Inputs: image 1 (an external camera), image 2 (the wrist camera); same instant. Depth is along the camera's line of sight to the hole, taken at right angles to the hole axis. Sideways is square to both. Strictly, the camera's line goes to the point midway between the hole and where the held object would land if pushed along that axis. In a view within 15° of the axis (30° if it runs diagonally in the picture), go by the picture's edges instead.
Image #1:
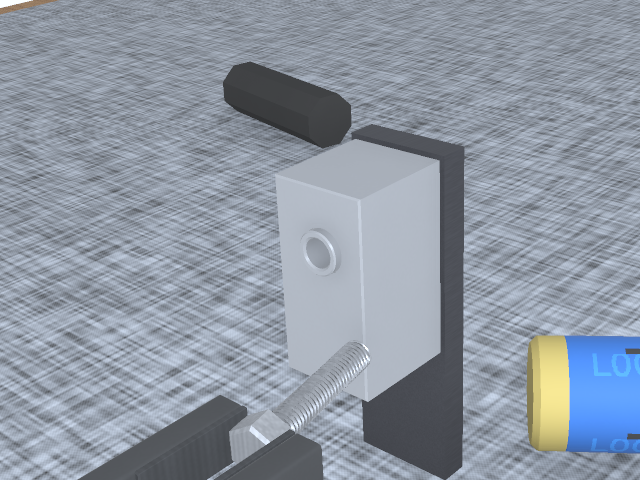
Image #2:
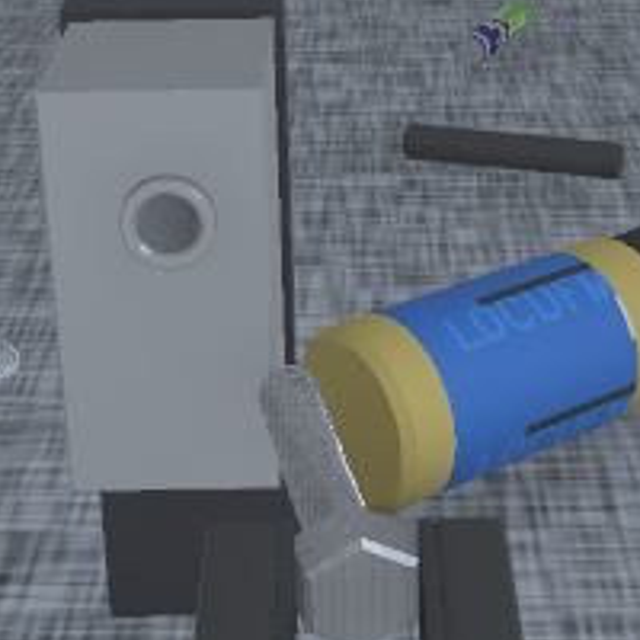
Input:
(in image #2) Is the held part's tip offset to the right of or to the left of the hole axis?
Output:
right

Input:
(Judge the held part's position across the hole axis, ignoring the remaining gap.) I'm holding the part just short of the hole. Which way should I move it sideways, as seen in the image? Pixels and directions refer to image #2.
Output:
Left.

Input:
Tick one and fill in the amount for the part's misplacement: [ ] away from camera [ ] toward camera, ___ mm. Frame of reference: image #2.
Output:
Away from camera, 19.9 mm

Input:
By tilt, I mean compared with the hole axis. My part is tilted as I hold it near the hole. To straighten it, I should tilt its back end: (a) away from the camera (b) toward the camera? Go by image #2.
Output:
a

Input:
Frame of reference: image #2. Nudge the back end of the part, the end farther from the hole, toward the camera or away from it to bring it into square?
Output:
Away from it

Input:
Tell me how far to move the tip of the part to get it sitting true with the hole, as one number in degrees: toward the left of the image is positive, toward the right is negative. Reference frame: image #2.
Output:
-11°

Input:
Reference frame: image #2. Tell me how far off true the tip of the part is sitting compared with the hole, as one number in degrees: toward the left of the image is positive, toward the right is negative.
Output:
11°
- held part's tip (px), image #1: (358, 353)
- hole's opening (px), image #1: (316, 254)
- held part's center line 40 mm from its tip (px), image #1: (270, 436)
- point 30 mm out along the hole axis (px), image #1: (229, 299)
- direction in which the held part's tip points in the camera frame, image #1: [0.51, -0.38, 0.77]
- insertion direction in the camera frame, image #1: [0.67, -0.34, 0.66]
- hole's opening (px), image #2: (167, 226)
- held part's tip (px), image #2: (287, 390)
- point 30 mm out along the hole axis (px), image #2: (142, 332)
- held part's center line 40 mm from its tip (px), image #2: (349, 560)
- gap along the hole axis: 2.1 mm
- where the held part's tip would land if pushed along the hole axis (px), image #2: (287, 383)
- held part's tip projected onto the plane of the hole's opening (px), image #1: (363, 350)
